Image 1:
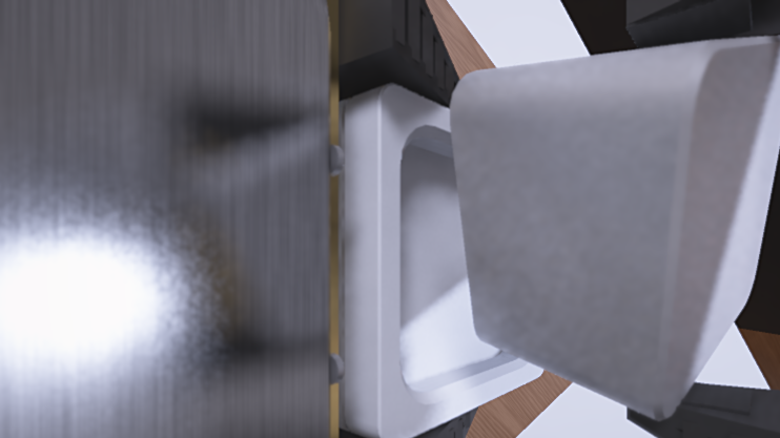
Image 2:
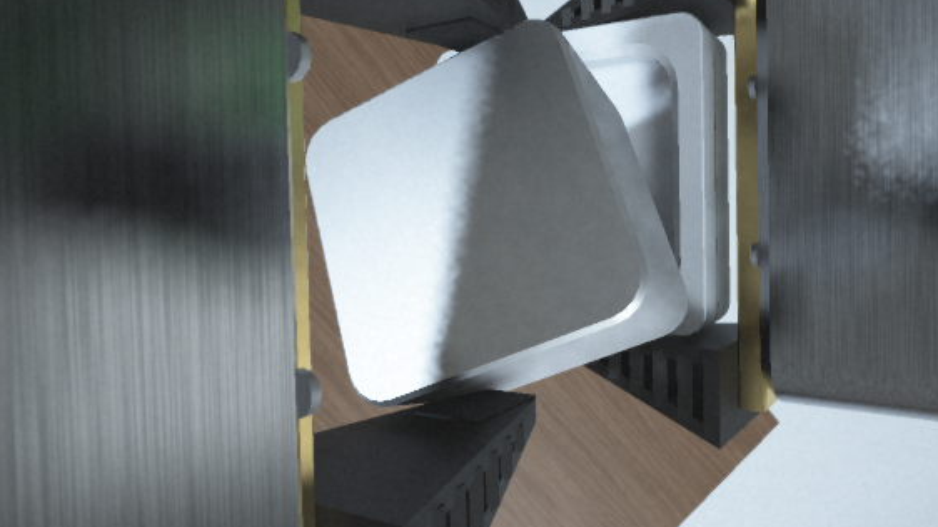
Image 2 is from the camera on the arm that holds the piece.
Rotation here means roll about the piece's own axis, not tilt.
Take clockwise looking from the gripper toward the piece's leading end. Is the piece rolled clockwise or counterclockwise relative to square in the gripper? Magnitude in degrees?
Counterclockwise, 21.6 degrees
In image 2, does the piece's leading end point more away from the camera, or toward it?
Away
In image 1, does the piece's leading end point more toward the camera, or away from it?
Away
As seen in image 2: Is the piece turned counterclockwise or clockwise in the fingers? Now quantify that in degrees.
Counterclockwise, 21.6 degrees
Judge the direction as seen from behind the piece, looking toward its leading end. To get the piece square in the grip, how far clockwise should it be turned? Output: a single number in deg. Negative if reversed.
21.6
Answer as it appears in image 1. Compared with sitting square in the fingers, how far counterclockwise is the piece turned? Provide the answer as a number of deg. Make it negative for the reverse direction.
21.6
